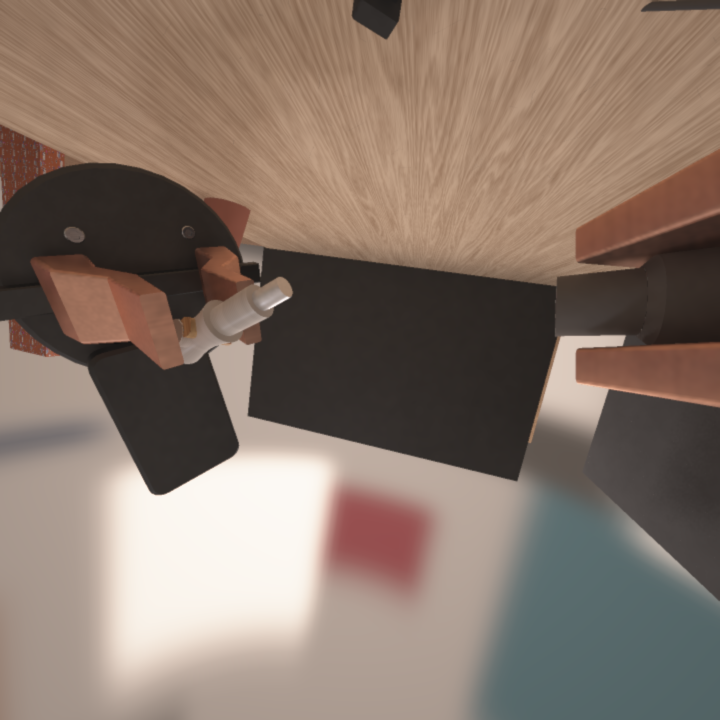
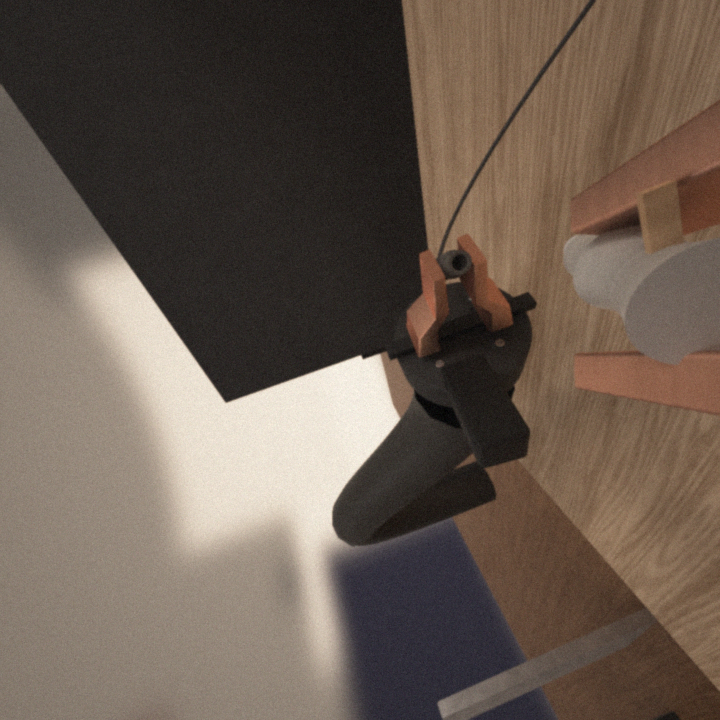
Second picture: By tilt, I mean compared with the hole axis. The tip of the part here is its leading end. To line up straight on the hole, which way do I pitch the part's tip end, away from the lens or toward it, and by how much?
Toward the lens, 19°
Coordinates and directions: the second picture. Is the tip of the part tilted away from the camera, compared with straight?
Yes
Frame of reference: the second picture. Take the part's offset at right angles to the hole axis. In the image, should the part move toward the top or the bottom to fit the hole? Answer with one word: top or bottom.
top
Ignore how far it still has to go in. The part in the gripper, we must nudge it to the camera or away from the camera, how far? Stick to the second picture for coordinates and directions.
To the camera, 8.9 mm.
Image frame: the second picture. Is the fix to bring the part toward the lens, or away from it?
Toward the lens, 8.9 mm.
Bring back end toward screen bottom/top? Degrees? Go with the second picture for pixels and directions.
Toward screen top, 10°
